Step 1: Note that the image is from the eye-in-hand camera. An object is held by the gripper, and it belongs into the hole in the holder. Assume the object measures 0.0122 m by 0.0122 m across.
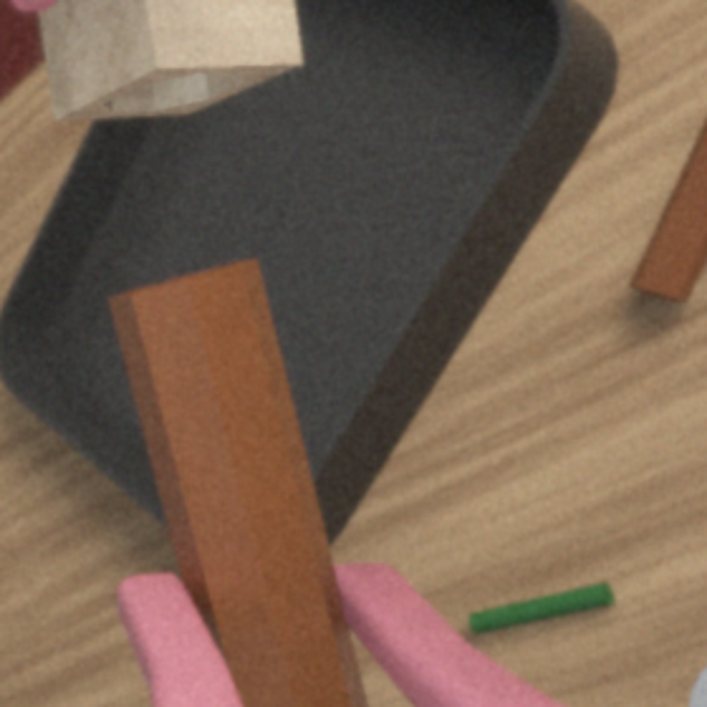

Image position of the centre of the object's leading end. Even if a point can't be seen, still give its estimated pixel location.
(181, 278)
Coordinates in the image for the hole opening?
(174, 93)
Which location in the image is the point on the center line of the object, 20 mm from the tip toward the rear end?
(236, 493)
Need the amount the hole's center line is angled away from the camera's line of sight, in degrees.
78°
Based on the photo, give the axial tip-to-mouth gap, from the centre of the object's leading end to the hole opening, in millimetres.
17.8 mm
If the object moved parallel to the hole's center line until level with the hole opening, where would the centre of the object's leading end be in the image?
(152, 79)
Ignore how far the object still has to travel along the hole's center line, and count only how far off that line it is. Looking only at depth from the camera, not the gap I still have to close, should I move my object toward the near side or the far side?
Toward the far side.
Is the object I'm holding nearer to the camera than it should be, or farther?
It's nearer than it should be.
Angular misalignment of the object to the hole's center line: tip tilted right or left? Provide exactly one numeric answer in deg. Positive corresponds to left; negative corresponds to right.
+6
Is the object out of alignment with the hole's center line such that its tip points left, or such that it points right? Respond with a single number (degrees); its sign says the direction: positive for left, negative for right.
+6
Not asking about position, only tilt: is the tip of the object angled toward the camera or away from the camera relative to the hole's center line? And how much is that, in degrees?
toward, 5°
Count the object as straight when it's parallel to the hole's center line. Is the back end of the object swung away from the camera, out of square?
Yes
